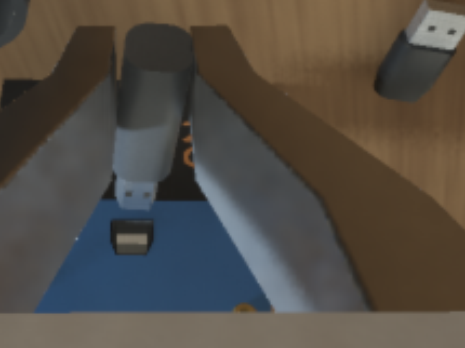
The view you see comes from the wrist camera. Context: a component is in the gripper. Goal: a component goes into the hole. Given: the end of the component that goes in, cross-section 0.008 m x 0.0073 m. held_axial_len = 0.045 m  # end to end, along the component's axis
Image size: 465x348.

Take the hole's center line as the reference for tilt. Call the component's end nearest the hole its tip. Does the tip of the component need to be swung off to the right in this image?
Yes.
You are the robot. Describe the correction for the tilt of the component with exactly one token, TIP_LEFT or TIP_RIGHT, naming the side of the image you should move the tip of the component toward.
TIP_RIGHT
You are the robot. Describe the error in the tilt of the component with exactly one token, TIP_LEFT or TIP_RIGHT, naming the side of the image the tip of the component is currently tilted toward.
TIP_LEFT
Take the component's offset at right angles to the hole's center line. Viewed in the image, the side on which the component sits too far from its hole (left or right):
Right
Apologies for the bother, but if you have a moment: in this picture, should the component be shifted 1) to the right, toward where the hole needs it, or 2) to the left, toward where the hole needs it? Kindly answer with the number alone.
2
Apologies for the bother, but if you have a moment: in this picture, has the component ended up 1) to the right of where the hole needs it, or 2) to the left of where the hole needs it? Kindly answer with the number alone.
1
